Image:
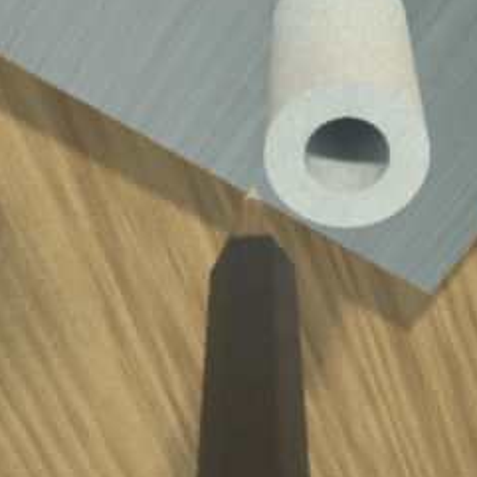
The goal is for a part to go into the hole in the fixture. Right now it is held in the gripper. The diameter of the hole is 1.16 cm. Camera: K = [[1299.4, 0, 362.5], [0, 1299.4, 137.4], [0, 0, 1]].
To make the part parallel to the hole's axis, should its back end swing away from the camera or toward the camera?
away
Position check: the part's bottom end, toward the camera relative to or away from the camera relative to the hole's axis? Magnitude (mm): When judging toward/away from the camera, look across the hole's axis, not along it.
away, 4.6 mm
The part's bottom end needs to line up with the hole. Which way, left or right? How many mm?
right, 12.6 mm
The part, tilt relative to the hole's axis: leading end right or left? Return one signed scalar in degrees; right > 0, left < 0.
-2
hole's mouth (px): (347, 155)
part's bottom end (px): (252, 191)
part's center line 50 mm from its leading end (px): (253, 387)
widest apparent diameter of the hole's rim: 86 px
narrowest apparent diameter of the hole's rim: 76 px
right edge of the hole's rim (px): (390, 156)
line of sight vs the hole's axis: 28 degrees
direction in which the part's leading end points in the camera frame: [-0.08, -0.35, 0.93]
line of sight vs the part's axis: 23 degrees
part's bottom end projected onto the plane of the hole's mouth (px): (252, 185)
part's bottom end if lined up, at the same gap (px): (347, 161)
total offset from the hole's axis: 13.5 mm
